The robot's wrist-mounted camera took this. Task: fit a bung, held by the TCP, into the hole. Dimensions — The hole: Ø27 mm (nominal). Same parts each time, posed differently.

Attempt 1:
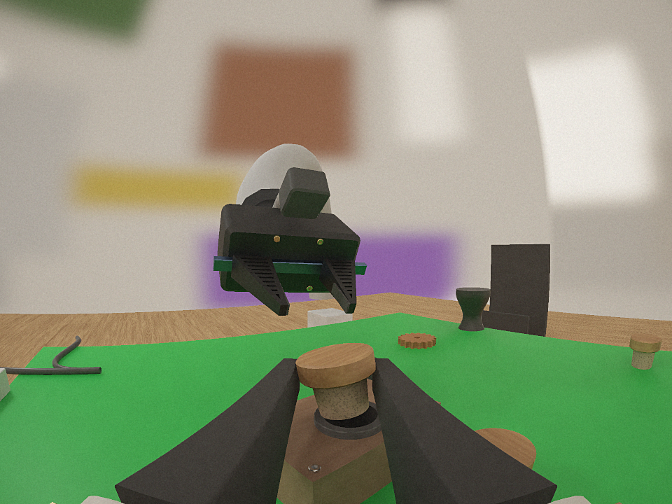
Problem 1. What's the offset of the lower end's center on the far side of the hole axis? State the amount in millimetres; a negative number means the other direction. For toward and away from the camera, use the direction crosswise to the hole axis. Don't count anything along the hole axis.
+1.4

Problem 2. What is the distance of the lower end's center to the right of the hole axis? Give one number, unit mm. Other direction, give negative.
-2.8

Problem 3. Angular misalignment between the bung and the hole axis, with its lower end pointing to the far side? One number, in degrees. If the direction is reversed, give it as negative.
-2.8
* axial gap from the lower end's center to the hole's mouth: 2.4 mm

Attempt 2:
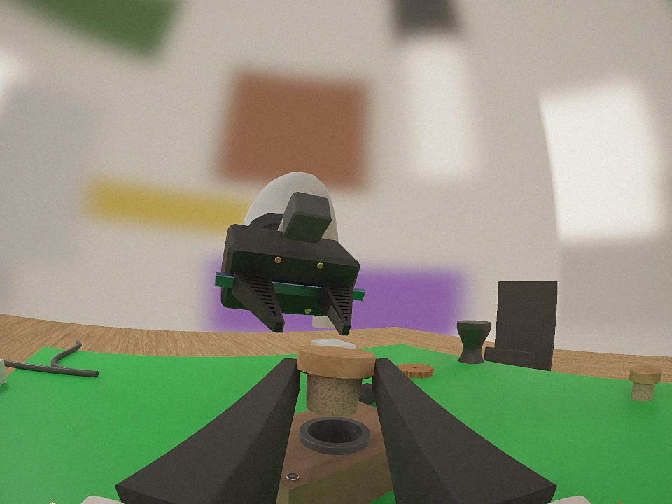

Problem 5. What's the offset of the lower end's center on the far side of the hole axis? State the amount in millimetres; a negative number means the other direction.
+0.1

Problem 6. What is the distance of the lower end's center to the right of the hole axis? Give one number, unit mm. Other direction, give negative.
-2.4

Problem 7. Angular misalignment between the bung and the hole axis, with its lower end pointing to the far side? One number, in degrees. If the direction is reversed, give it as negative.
-6.3
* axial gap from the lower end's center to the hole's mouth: 12.1 mm

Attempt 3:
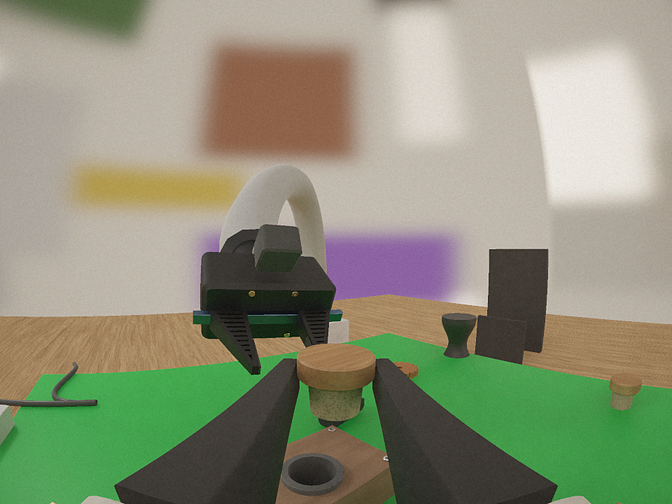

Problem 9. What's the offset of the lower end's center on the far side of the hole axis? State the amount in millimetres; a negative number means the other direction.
-1.2

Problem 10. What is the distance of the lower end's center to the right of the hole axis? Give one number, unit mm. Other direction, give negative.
+12.5

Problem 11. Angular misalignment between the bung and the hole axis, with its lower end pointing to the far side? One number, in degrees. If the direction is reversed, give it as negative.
+1.2
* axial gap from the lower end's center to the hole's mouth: 42.1 mm

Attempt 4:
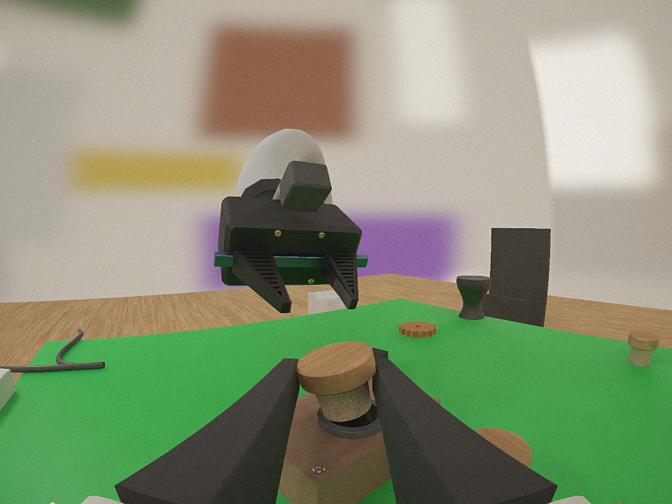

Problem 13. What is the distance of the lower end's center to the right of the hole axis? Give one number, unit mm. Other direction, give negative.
-2.5
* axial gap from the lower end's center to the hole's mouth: 3.0 mm

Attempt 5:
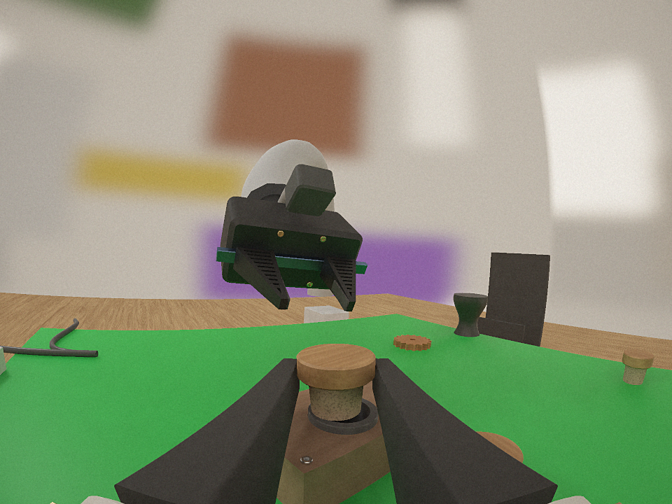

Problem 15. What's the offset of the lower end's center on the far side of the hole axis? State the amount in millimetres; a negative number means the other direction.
-1.4

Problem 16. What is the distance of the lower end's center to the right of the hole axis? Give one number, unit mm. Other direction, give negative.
-3.7

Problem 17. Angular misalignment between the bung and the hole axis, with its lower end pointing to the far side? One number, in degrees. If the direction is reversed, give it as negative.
-0.2
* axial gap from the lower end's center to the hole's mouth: 0.9 mm

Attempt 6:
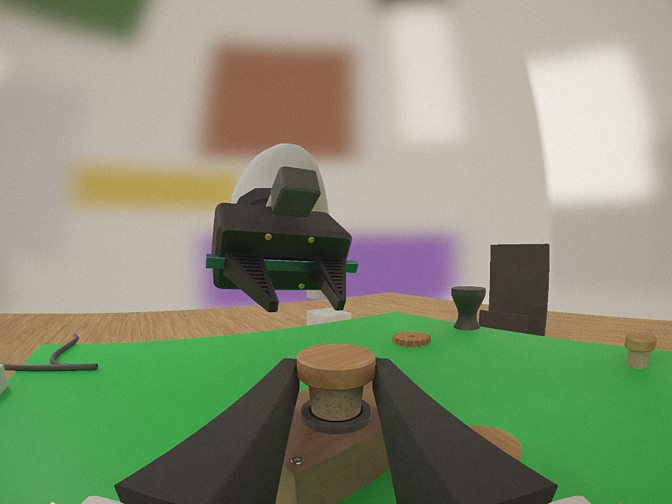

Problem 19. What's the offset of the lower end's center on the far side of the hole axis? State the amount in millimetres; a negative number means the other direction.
0.0

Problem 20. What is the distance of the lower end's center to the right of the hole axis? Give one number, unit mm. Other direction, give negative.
0.0

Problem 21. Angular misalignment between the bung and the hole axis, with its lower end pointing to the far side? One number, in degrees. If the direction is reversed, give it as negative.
0.0
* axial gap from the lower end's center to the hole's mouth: 0.2 mm

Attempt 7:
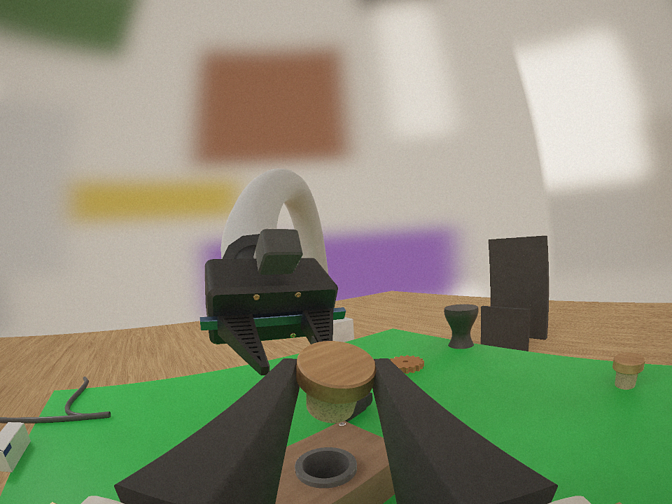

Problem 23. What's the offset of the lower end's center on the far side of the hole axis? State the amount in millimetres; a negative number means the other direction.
-3.4

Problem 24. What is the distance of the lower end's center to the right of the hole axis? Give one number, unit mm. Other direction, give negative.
+5.3

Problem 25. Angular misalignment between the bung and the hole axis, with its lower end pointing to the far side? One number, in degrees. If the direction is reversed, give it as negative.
+16.7
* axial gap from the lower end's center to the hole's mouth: 41.1 mm

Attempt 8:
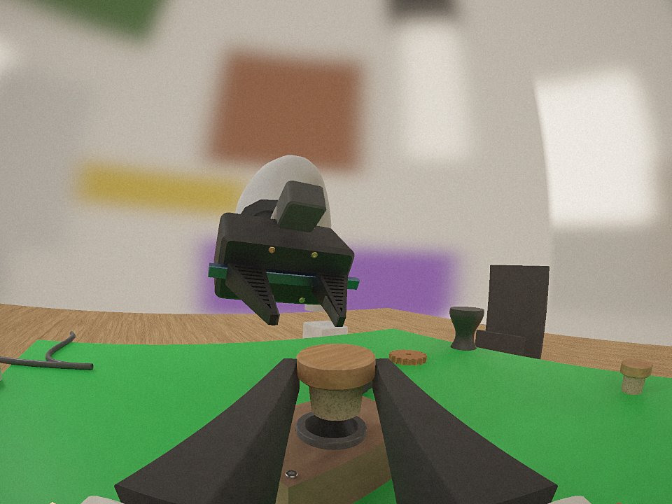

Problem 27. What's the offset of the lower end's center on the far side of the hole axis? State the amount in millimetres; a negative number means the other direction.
+1.6

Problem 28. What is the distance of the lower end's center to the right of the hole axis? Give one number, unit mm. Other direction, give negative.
+1.8

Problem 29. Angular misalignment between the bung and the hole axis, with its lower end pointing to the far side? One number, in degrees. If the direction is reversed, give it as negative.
+2.4
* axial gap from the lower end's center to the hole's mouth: 8.7 mm
